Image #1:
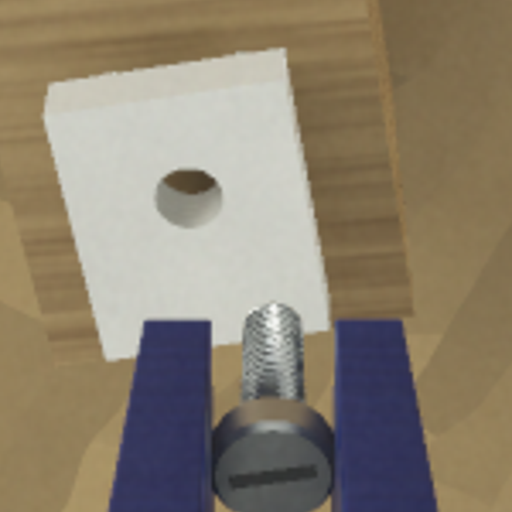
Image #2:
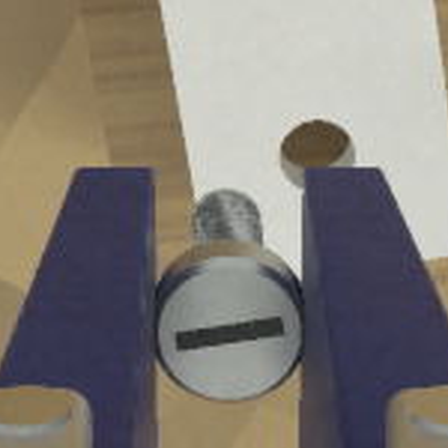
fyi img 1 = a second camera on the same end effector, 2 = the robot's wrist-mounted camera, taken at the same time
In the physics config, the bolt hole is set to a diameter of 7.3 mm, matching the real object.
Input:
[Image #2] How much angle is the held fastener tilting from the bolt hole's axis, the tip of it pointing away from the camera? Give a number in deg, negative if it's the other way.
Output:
0.0
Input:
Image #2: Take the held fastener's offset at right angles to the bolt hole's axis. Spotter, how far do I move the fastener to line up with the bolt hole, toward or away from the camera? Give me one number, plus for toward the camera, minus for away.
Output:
-2.5 mm
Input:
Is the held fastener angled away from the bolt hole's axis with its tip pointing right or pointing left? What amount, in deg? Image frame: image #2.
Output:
0.0 degrees
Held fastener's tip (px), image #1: [273, 326]
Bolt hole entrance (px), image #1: [188, 198]
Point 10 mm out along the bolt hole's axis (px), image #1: [185, 248]
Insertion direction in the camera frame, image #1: [0.00, -0.56, 0.83]
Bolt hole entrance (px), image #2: [317, 156]
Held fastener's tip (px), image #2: [226, 220]
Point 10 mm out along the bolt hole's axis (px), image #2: [323, 190]
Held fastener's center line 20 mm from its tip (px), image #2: [229, 312]
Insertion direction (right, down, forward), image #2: [0.00, -0.27, 0.96]
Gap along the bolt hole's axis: 22.0 mm
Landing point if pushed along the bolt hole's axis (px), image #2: [224, 141]
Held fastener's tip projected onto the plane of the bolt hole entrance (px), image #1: [273, 211]
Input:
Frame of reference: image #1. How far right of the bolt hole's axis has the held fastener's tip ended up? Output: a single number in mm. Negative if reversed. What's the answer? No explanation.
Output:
8.9
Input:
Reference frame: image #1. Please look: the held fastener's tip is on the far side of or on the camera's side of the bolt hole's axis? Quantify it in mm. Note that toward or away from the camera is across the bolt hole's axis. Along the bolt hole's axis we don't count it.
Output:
Far side, 1.2 mm
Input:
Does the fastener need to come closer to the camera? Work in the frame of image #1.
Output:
Yes.
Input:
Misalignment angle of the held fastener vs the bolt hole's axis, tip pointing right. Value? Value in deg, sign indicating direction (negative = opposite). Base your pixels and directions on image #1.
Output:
0.0
